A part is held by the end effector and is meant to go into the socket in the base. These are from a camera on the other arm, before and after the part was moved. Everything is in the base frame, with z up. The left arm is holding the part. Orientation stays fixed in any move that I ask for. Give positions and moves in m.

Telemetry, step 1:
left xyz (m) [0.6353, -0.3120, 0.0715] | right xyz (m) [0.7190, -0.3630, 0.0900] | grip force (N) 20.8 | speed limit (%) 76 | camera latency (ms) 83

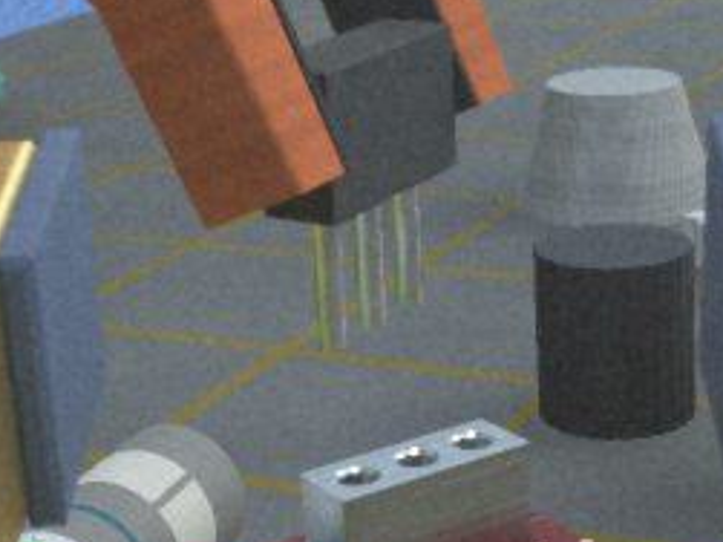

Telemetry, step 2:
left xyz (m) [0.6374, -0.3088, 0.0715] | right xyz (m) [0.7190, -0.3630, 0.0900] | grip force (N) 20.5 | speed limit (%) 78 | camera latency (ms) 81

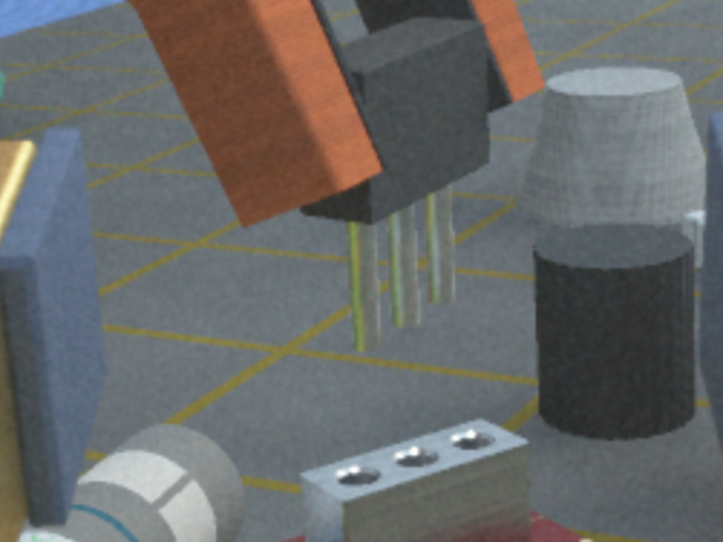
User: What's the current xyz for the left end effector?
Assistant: [0.6374, -0.3088, 0.0715]
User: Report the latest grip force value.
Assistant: 20.5 N
